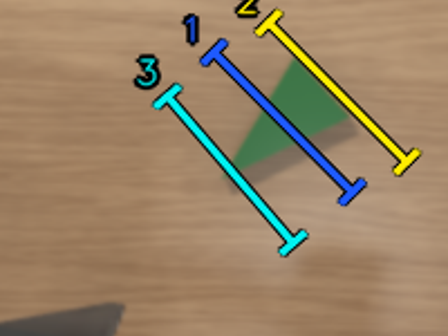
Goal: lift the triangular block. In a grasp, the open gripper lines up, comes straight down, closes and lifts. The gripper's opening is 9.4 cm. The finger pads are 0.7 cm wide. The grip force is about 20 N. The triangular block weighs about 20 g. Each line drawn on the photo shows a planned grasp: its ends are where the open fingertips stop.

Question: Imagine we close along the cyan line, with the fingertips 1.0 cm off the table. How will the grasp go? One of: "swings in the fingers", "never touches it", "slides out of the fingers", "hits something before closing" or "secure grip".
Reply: secure grip
